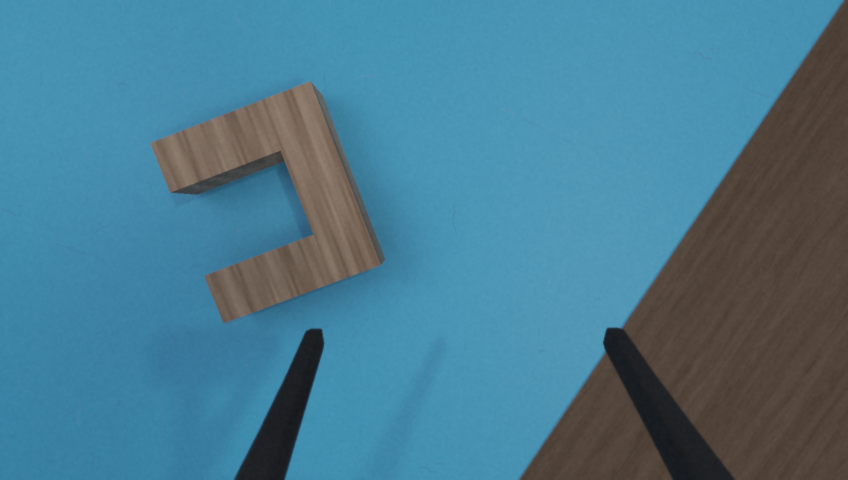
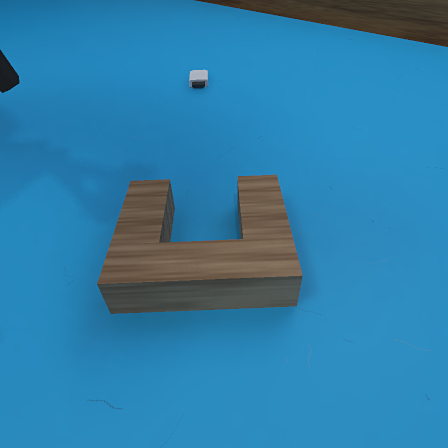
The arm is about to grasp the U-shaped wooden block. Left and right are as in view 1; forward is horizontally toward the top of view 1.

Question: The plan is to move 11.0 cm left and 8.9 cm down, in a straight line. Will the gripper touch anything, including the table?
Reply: Yes.

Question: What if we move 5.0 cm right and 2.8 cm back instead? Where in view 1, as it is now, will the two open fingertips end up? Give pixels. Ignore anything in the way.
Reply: (508, 436) and (786, 436)

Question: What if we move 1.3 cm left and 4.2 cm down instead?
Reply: (314, 302) and (520, 302)

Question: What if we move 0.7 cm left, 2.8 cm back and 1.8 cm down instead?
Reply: (315, 407) and (554, 407)

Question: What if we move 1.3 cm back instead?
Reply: (324, 383) and (603, 382)

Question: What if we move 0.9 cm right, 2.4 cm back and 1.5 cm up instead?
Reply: (348, 455) and (666, 454)

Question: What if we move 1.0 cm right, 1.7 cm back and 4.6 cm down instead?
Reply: (379, 344) and (579, 343)

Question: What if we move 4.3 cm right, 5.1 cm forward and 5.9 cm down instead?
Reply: (462, 169) and (652, 168)
